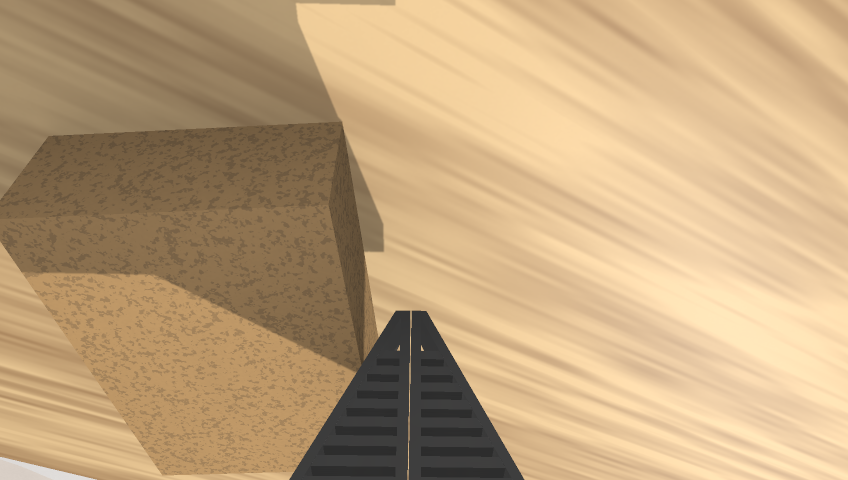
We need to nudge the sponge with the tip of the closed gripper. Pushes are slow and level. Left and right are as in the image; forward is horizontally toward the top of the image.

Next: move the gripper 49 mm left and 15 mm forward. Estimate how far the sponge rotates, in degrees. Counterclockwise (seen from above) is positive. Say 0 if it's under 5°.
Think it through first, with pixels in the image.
The push goes from (410, 323) to (187, 279).
In the image, it goes mostly left.
The center of mass is at (238, 325).
The push's line passes above the center of mass.
Pushing left, above the center of mass, turns it counterclockwise.
Answer: 24

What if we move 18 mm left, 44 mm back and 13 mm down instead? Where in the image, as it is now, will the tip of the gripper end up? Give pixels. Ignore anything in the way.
(352, 384)

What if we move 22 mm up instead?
(409, 403)

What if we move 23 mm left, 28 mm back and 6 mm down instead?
(328, 373)

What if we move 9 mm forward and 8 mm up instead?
(409, 325)
